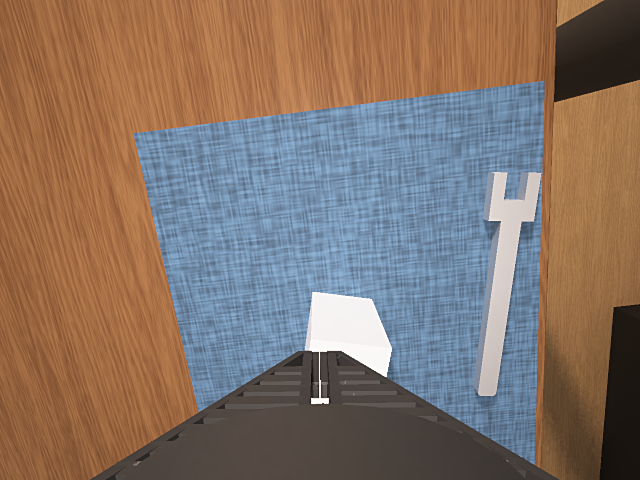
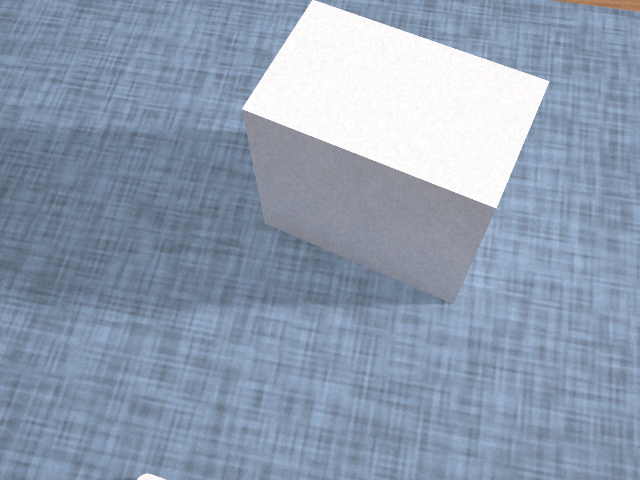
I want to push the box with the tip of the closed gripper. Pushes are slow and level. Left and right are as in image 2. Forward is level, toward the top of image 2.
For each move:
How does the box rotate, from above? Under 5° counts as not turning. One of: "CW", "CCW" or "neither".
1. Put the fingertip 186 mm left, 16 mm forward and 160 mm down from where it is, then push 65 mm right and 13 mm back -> CCW
